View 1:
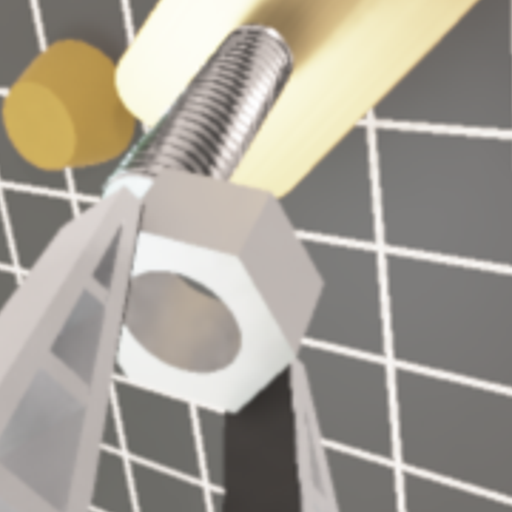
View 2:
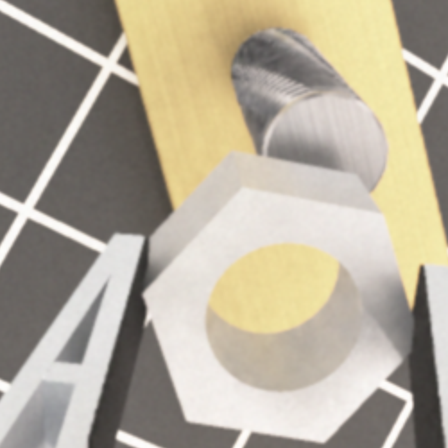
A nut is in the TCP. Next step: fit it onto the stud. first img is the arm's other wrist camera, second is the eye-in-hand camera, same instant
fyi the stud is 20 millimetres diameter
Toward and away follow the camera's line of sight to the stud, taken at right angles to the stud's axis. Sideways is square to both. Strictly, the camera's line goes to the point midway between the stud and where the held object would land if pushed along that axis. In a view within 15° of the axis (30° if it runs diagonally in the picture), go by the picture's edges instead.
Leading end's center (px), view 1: (216,254)
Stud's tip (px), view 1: (145,218)
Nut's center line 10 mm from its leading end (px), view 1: (195,293)
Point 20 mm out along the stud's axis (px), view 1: (96,289)
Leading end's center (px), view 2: (268,266)
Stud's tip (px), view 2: (326,154)
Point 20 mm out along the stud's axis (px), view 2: (351,195)
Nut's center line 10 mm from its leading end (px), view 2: (277,295)
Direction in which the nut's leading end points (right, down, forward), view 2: [-0.11, -0.17, 0.98]
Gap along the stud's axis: 7.7 mm
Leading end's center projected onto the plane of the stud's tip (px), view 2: (263,247)
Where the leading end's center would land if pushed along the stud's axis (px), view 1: (232,227)
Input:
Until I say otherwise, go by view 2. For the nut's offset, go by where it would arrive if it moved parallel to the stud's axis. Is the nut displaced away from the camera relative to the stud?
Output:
Yes
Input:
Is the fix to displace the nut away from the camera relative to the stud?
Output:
No
